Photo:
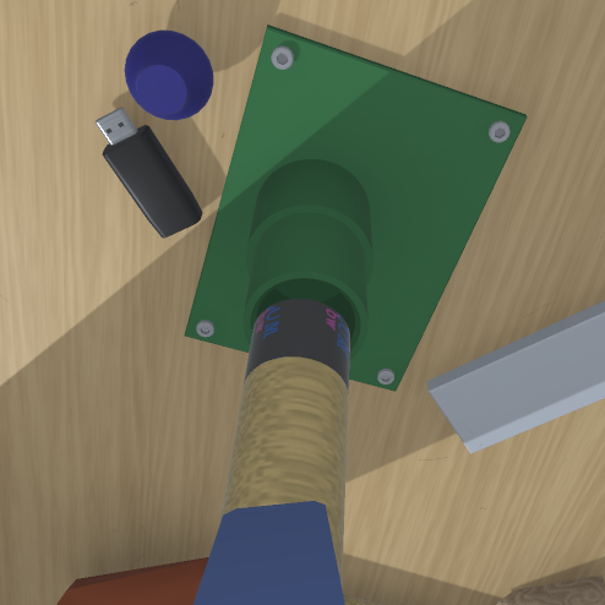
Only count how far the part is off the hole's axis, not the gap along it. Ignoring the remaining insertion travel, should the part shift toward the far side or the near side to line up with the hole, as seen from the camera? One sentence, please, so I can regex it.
It should shift toward the near side.
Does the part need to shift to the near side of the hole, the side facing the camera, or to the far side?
near
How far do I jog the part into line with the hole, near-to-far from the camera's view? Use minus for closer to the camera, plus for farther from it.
-1 mm
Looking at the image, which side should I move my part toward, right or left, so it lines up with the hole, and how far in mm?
Right, 1 mm
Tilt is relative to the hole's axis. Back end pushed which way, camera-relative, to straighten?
Toward the camera.
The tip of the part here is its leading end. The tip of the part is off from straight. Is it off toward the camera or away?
toward
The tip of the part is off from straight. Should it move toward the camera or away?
away
